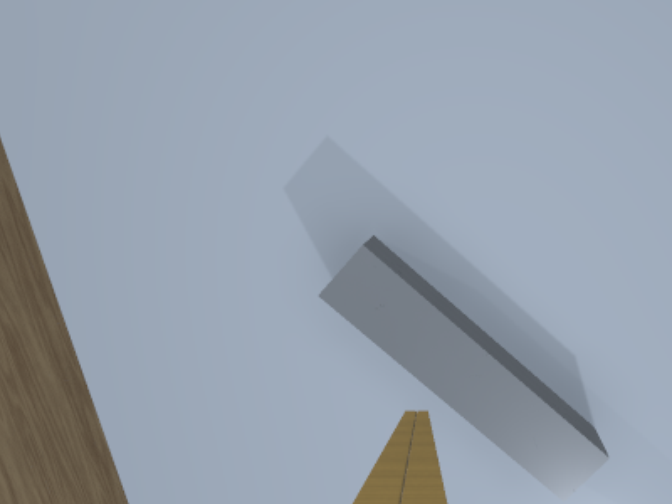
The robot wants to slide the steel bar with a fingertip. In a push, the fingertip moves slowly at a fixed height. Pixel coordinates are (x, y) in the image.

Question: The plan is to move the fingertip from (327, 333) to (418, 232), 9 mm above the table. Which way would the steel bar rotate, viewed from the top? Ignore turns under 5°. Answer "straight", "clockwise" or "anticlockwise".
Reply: clockwise
